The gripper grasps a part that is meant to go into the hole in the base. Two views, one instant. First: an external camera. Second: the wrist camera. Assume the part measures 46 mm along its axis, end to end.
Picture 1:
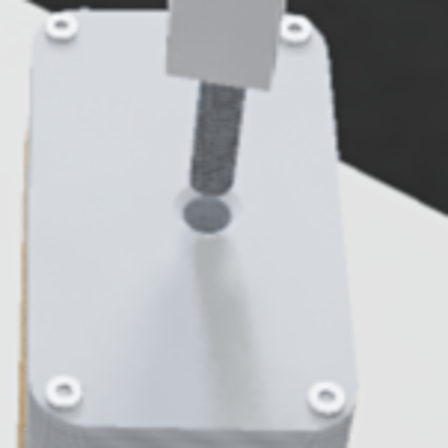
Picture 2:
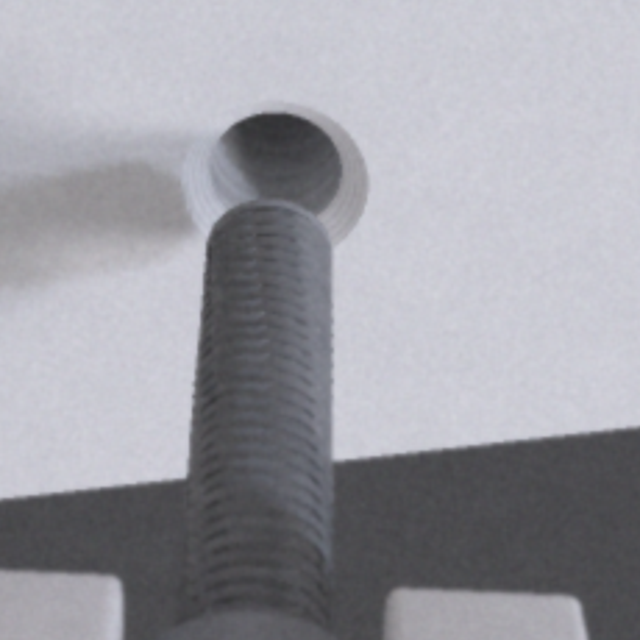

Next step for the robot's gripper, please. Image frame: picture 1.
It's lined up and straight, so push it straight in.
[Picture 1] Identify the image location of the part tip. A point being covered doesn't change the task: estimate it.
(211, 180)
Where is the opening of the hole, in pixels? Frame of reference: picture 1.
(207, 208)
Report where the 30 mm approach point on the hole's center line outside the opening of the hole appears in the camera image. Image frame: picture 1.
(220, 88)
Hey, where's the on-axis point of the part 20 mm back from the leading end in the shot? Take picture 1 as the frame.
(221, 100)
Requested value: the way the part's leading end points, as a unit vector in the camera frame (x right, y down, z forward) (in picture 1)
[0.03, 0.67, 0.74]
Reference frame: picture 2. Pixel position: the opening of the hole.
(274, 185)
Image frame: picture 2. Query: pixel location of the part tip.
(269, 250)
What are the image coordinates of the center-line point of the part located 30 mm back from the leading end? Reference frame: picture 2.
(255, 574)
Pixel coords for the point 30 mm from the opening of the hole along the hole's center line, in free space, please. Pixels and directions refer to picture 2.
(262, 479)
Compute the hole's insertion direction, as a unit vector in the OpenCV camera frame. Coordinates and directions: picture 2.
[0.01, -0.66, 0.75]
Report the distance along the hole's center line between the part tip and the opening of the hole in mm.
7.4 mm
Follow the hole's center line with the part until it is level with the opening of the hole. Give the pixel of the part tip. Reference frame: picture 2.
(272, 186)
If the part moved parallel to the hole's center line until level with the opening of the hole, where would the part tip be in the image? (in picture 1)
(208, 209)
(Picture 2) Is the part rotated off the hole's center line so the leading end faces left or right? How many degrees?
0°
